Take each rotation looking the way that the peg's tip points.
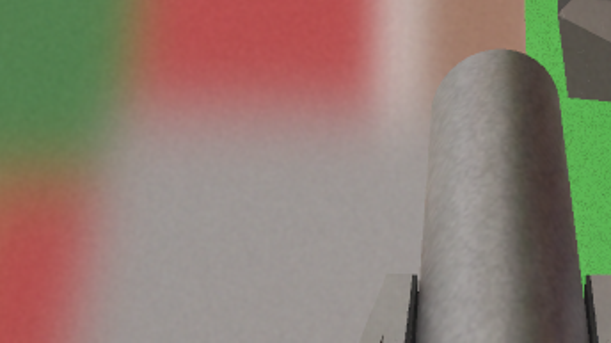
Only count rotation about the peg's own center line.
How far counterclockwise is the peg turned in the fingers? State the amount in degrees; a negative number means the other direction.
-6
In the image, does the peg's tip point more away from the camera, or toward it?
Away
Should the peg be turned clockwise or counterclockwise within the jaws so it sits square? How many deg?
6° counterclockwise
